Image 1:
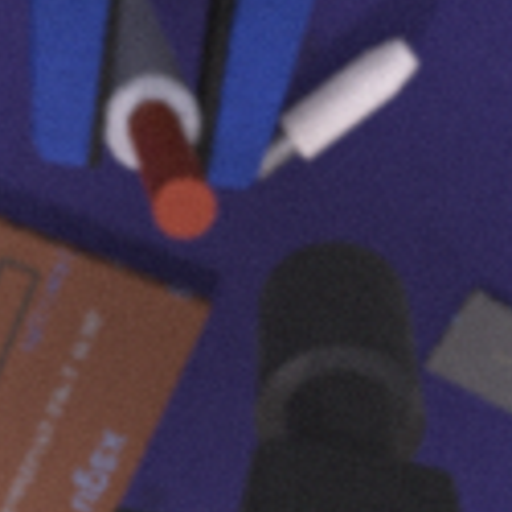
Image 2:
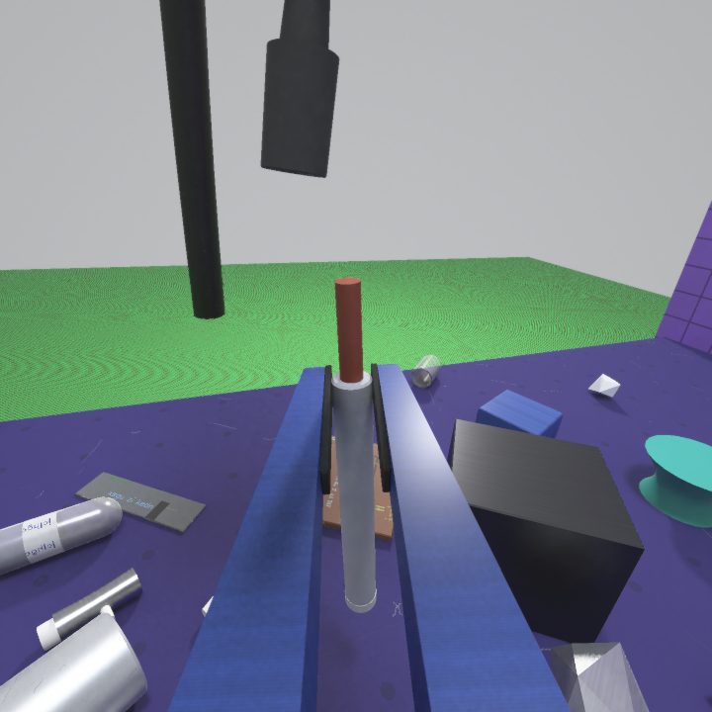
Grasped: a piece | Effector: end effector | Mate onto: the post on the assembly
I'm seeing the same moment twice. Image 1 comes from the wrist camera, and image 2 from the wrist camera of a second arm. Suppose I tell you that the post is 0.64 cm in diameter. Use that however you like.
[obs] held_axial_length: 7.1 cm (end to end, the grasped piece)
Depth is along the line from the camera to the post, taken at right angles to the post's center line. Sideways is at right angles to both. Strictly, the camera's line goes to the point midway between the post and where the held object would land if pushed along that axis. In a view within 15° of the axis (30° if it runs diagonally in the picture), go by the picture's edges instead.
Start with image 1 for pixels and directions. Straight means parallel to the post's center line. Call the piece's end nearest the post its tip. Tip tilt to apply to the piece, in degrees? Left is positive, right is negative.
+10°
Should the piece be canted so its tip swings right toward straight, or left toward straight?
Left
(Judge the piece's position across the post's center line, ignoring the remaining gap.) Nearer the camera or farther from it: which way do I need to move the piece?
Nearer the camera.
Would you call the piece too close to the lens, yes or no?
No
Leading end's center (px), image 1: [333, 310]
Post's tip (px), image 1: [184, 208]
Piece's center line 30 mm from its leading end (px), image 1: [343, 478]
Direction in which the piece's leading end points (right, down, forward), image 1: [-0.02, -0.56, 0.83]
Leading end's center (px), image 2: [294, 172]
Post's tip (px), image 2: [347, 280]
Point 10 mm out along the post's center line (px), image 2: [345, 238]
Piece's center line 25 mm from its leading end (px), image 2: [305, 29]
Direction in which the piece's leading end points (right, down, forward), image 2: [-0.14, 0.92, 0.37]
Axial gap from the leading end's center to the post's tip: 24.2 mm
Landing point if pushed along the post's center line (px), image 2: [303, 283]
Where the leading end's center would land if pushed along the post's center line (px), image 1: [284, 215]
